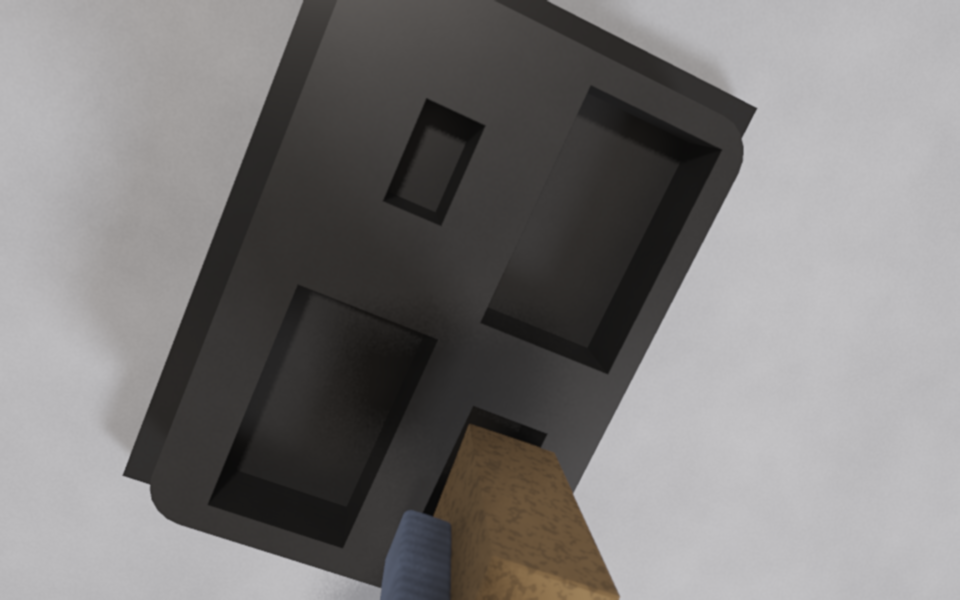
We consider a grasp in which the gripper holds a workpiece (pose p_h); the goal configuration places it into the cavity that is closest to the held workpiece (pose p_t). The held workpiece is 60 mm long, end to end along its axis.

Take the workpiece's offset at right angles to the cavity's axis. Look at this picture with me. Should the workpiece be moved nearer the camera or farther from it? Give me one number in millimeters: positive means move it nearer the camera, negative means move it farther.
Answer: -7.1 mm

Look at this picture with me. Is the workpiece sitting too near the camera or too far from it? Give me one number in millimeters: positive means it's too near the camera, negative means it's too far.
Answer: +7.1 mm

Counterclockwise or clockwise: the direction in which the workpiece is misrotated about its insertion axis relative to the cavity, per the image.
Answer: counterclockwise

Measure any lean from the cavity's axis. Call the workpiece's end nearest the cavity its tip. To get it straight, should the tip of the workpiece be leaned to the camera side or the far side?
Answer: Lean it 7° to the camera side.

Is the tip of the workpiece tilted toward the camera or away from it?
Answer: away

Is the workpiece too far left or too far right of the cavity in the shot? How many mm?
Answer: Left, 1.0 mm

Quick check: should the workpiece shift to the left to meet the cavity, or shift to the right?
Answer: It should shift to the right.
